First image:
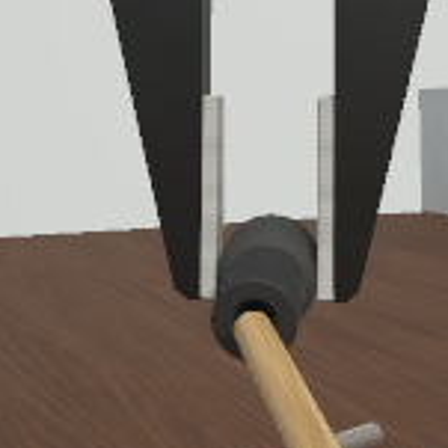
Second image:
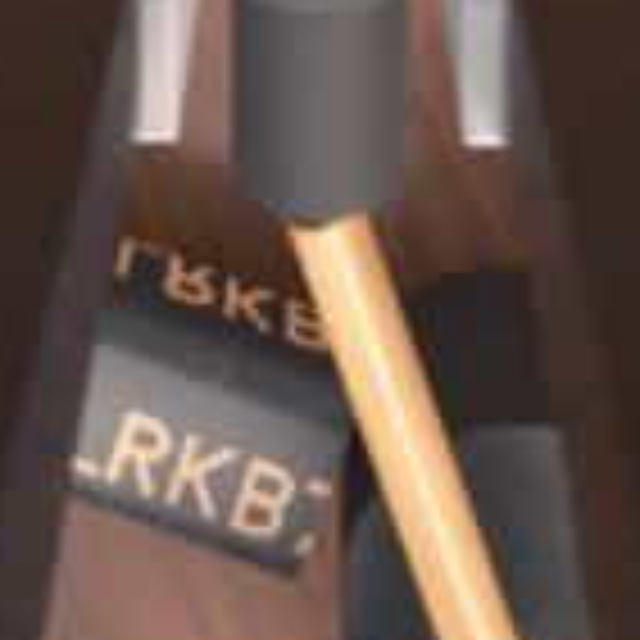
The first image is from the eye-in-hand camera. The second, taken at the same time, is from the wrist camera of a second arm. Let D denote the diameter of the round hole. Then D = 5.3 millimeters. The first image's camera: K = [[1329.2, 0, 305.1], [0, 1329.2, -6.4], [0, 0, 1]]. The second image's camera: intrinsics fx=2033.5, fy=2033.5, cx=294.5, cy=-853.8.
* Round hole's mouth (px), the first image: (254, 321)
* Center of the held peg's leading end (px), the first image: (252, 329)
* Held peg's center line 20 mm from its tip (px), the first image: (287, 397)
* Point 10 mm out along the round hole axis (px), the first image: (245, 350)
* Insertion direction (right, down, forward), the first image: [0.07, -0.11, 0.99]
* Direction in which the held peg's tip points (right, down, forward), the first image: [-0.23, -0.14, 0.96]
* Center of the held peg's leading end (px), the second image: (320, 202)
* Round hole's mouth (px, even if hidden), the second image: (319, 163)
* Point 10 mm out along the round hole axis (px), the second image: (319, 299)
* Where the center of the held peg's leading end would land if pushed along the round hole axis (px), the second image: (320, 163)
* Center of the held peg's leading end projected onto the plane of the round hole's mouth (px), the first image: (254, 321)
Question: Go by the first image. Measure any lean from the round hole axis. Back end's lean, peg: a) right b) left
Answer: a
